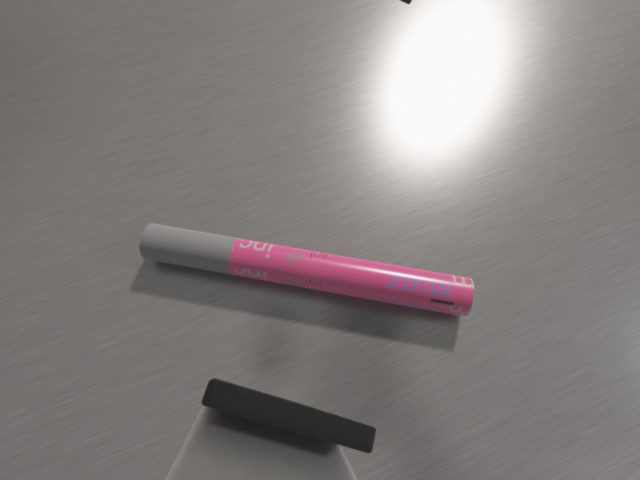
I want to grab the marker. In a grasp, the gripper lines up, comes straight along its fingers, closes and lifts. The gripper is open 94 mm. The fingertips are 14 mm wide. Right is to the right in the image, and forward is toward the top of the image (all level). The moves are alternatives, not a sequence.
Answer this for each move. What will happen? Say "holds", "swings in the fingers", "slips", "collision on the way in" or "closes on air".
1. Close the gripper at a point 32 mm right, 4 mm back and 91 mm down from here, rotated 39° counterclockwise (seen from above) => slips
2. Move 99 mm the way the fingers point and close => holds
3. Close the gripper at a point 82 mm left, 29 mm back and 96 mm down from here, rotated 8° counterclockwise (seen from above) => collision on the way in
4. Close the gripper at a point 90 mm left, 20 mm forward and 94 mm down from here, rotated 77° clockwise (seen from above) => collision on the way in
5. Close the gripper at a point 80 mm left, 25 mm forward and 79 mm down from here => closes on air
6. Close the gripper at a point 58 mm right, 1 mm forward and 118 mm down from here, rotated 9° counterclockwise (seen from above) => collision on the way in
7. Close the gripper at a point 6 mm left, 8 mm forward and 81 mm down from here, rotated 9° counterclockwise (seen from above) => closes on air
